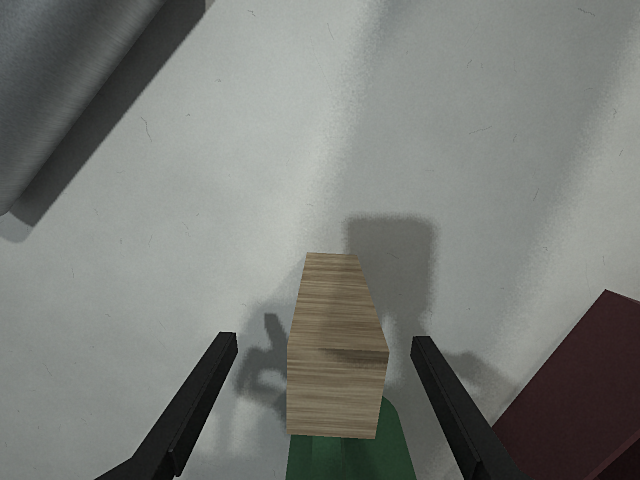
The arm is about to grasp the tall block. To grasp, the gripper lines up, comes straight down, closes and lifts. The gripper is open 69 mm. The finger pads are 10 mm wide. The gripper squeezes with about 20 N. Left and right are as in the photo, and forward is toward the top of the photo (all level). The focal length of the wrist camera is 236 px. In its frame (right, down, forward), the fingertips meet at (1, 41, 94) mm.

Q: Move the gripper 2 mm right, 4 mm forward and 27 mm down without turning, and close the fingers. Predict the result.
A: It's held firmly, and lifts cleanly.

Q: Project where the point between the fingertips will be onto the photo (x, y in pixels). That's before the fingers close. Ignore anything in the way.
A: (327, 298)

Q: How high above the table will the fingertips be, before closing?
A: 13 mm

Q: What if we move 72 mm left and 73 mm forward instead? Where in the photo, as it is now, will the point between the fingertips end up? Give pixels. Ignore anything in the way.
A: (90, 147)

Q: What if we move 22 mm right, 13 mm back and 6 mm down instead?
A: (375, 360)

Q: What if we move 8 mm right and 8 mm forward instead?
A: (344, 326)
